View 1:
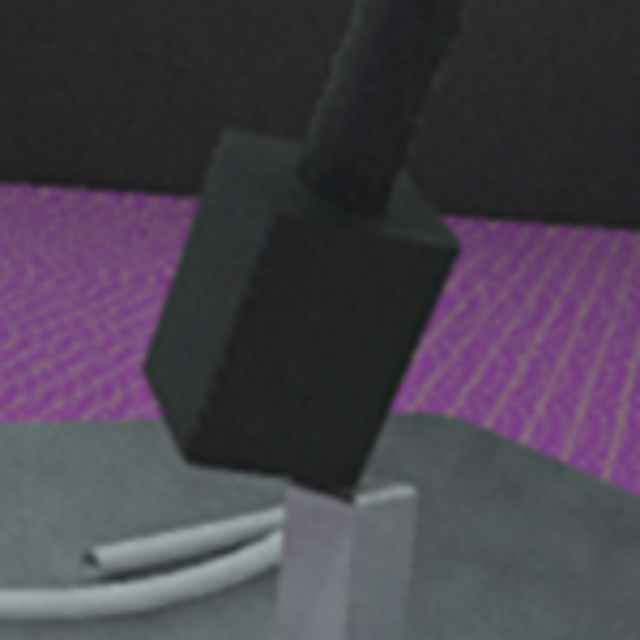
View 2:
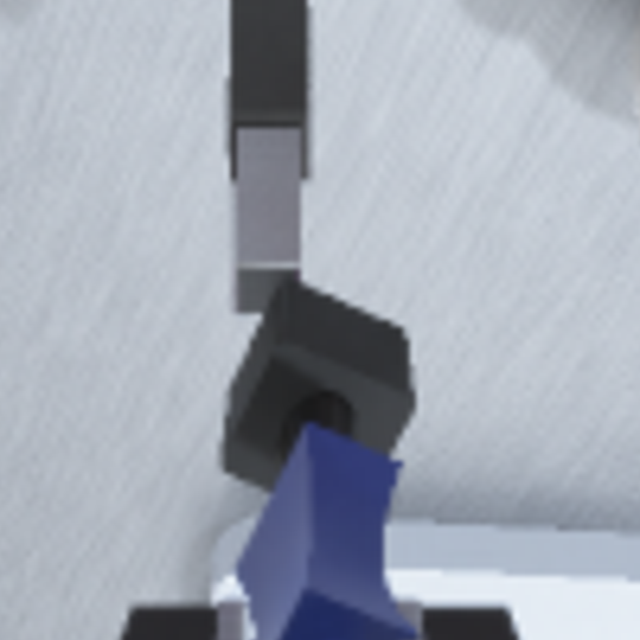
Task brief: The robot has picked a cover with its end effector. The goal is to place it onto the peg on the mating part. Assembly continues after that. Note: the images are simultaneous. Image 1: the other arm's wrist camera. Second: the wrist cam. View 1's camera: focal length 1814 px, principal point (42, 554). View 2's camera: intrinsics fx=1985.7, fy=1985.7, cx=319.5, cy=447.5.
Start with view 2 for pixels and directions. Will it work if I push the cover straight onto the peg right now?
Not yet. Swing the cover's rear end 21° away from the viewer, pivoting on its leading end. Twist it 25° anticlockwise, as seen from its rear end. Shift the cover 5.2 mm to the left and 6.8 mm toward the viewer. Then push it straight on.
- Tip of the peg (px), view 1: (352, 481)
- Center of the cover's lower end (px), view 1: (245, 428)
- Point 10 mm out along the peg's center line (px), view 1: (363, 355)
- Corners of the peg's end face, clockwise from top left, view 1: (296, 478), (349, 468), (408, 485), (355, 496)
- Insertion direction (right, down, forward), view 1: [-0.04, 0.96, 0.29]
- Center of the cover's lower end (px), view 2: (317, 362)
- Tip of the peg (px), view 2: (267, 291)
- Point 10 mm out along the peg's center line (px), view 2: (267, 353)
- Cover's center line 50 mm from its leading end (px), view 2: (316, 565)
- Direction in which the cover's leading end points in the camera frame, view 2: [0.00, -0.38, 0.93]
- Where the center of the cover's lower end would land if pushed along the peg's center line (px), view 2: (317, 341)
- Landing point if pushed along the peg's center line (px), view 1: (242, 471)
